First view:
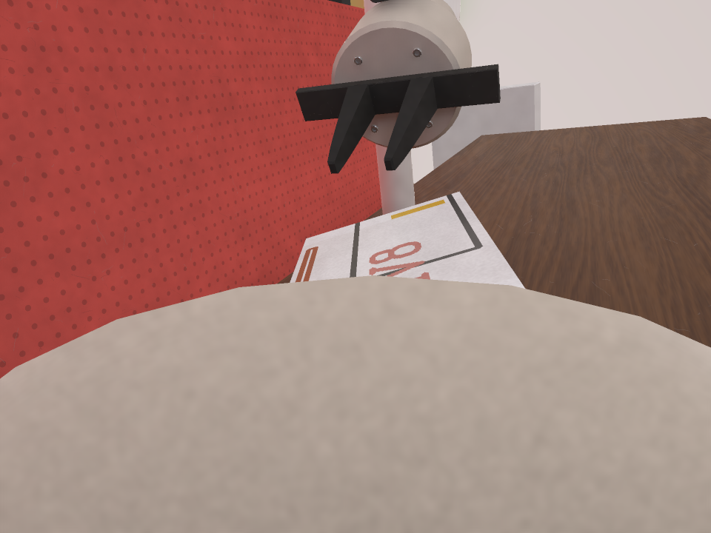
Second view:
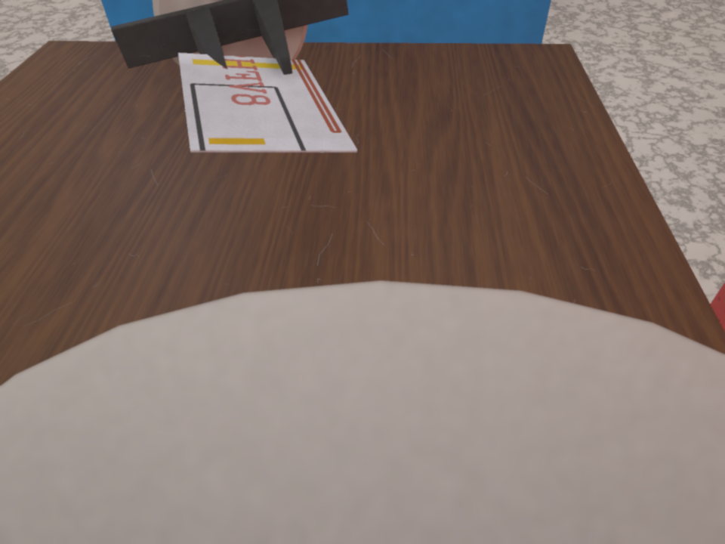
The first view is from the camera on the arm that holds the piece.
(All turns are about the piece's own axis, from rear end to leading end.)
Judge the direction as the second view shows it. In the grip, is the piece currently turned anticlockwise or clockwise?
Clockwise
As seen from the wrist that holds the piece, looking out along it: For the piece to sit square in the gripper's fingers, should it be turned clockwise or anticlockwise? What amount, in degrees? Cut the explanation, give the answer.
Clockwise, 17°
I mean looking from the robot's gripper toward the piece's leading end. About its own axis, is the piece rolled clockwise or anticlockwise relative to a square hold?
Anticlockwise
